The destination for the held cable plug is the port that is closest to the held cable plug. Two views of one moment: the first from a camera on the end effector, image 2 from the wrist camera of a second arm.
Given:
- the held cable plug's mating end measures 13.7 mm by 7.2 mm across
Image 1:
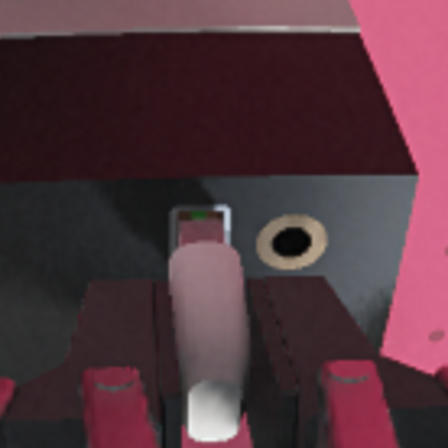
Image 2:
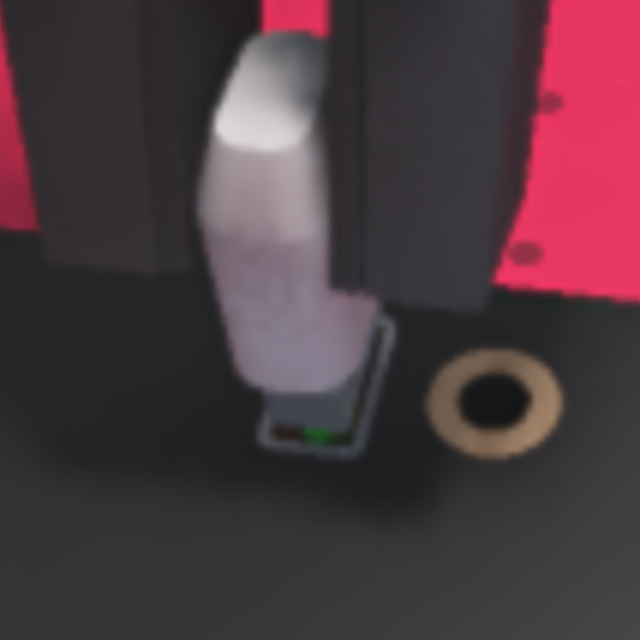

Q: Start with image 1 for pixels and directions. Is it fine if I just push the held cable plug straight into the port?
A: Yes. It's lined up and straight, so push it straight in.
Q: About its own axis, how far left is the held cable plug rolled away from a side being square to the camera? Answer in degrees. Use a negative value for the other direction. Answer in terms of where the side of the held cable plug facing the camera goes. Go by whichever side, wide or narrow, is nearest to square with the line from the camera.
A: -5
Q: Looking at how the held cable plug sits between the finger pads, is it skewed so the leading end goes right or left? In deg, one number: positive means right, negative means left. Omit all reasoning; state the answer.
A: 0
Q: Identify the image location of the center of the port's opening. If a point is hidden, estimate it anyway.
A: x=199, y=244
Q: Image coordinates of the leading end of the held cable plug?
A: x=200, y=251
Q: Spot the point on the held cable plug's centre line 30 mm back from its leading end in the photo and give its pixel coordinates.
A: x=212, y=390
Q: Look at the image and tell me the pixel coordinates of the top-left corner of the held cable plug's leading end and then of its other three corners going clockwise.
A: x=178, y=219, x=223, y=218, x=220, y=281, x=177, y=282
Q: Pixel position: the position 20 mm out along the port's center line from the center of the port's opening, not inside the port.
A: x=207, y=331
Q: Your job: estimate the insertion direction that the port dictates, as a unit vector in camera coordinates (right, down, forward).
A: [-0.02, -0.70, 0.72]
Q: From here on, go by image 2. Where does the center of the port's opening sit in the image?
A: x=328, y=380
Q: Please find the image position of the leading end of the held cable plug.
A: x=326, y=368
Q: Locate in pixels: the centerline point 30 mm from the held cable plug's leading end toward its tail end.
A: x=283, y=125
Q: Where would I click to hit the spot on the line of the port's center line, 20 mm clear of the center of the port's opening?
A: x=303, y=231
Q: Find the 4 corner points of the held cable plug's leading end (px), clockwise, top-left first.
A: x=306, y=306, x=381, y=315, x=347, y=434, x=268, y=424
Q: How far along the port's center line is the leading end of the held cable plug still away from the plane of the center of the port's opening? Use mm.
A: 1.8 mm
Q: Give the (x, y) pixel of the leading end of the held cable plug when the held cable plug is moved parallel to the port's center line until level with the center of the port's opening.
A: x=328, y=380
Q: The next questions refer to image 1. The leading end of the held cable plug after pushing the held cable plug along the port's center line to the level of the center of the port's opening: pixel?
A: x=199, y=244
